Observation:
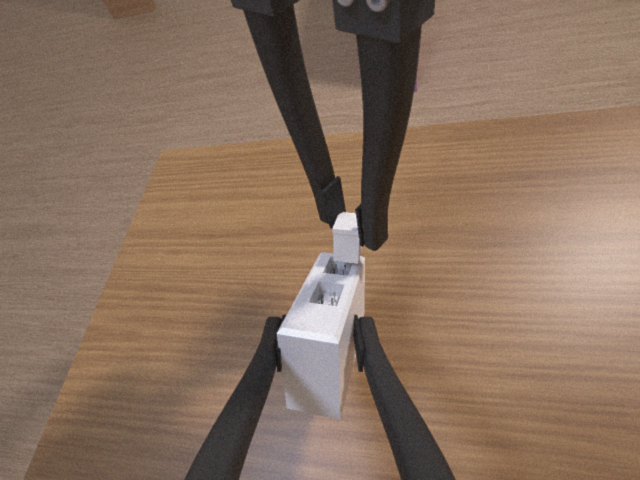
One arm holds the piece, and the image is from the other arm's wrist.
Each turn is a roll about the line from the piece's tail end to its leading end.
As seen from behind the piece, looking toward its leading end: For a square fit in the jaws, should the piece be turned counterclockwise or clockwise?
Clockwise
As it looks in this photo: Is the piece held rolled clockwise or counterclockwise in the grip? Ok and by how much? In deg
29 degrees counterclockwise
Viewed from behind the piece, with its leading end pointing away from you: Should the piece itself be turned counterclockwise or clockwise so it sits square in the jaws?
Clockwise
